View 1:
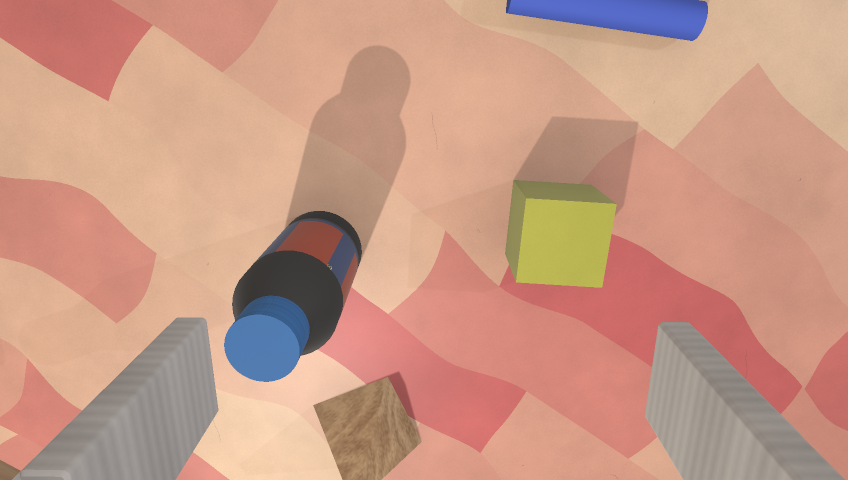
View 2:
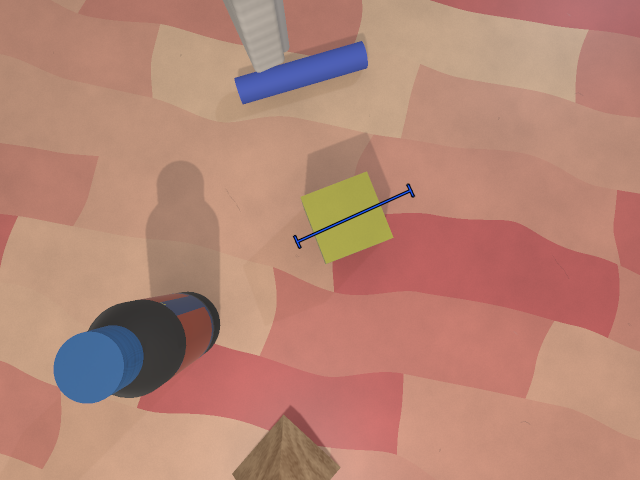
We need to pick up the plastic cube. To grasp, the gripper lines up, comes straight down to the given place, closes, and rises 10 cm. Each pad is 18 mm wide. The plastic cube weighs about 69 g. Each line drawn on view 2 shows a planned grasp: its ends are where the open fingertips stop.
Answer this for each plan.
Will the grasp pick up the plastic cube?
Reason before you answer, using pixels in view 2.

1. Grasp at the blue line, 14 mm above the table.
Open fingertips: [297, 241] and [410, 190]
Way in: clear.
The fingers overlap it by 28 mm from their tips.
Width at the pads: 41 mm
Once gripped, the pads press on it head-on.
Weight: about 69 g
Center of mass: [344, 221], 2 mm horizontally from the middle of where it's gripped
The pads can hold that.
Answer: Yes
